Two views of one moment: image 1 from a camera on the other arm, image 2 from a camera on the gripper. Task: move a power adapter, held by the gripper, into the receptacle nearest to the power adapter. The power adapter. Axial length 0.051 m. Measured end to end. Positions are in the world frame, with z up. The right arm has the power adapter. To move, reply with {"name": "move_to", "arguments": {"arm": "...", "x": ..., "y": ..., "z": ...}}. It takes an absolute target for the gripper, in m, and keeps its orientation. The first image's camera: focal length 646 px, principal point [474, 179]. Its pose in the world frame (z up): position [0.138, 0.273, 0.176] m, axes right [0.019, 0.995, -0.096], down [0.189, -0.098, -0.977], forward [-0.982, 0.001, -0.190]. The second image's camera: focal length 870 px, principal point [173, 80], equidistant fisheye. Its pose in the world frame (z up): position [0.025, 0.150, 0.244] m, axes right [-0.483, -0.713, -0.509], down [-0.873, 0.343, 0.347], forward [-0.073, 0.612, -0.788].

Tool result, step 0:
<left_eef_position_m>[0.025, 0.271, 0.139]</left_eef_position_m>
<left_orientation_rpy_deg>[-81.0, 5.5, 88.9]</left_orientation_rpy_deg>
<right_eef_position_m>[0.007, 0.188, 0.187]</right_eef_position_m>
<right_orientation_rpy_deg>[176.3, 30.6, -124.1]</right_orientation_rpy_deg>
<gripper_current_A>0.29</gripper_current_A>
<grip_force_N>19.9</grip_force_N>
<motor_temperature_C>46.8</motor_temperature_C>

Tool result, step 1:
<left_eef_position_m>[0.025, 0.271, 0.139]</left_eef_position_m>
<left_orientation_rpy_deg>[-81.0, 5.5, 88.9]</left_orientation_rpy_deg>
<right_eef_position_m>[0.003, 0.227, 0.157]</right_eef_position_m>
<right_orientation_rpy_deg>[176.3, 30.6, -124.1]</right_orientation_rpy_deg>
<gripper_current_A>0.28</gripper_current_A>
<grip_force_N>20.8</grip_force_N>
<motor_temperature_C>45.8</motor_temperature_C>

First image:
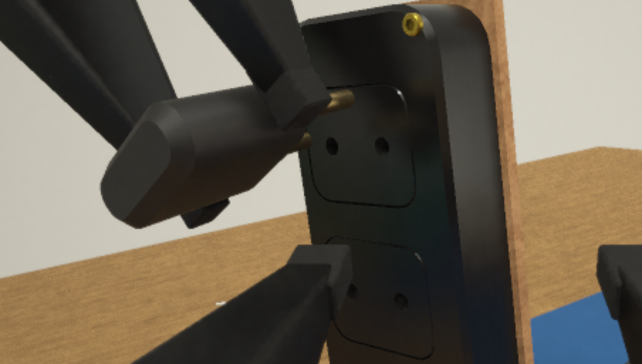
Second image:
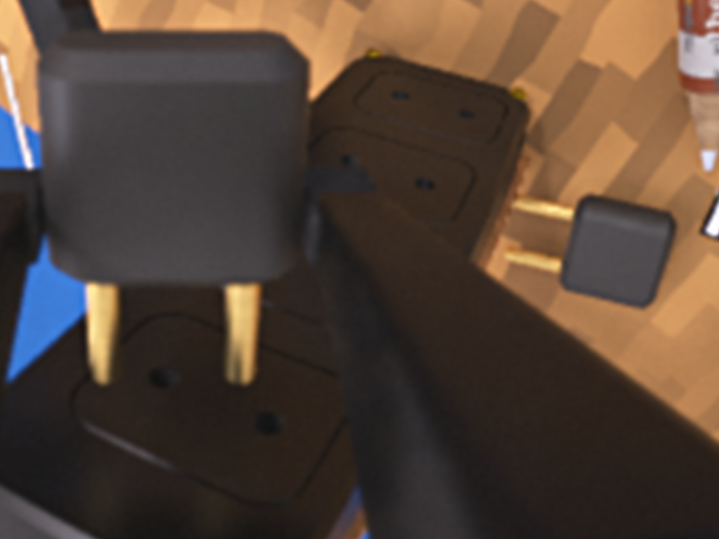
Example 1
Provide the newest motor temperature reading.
45.8 C
